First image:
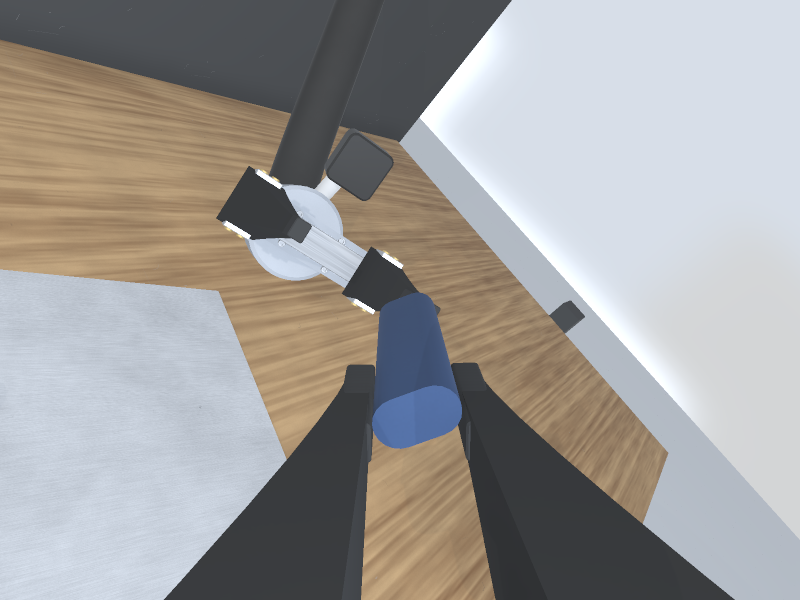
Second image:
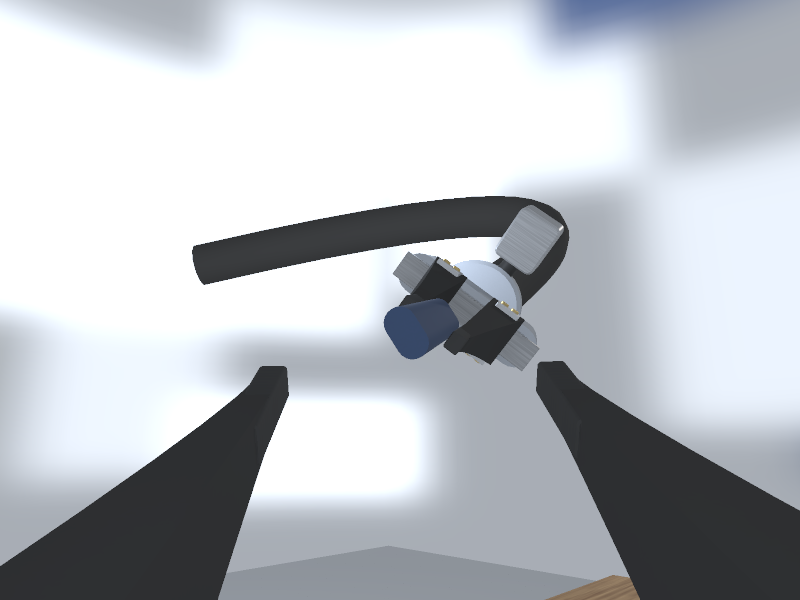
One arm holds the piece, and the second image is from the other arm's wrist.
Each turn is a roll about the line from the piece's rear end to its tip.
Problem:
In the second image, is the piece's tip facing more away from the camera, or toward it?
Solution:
Toward
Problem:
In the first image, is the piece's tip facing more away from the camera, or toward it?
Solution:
Away
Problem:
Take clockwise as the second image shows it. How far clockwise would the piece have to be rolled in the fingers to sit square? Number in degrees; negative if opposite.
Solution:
-21
